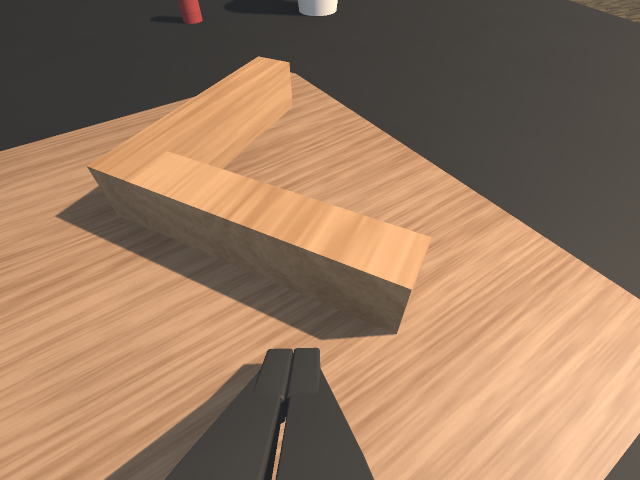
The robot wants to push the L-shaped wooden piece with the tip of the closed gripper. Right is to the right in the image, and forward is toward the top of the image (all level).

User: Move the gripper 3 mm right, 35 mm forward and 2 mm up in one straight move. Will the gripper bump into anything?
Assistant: Yes.

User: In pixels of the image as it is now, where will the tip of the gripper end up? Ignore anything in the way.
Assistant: (304, 276)

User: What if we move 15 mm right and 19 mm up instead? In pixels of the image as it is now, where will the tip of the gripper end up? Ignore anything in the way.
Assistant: (336, 334)
